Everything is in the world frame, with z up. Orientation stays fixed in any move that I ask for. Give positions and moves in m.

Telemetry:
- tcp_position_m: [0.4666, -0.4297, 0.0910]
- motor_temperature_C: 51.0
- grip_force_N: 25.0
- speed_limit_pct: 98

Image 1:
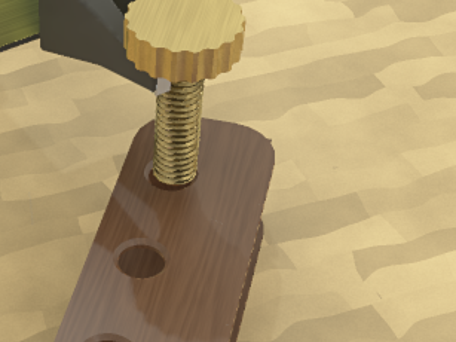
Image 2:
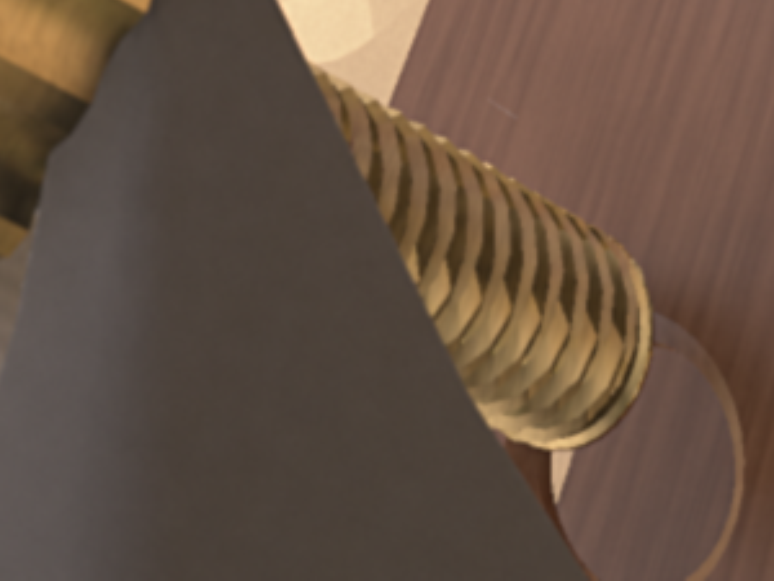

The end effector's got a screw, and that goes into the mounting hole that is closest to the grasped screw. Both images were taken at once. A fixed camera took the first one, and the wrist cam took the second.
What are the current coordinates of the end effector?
[0.4666, -0.4297, 0.0910]
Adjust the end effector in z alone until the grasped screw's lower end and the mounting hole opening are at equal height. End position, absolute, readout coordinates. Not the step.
[0.4666, -0.4297, 0.0856]
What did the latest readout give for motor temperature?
51.0 C
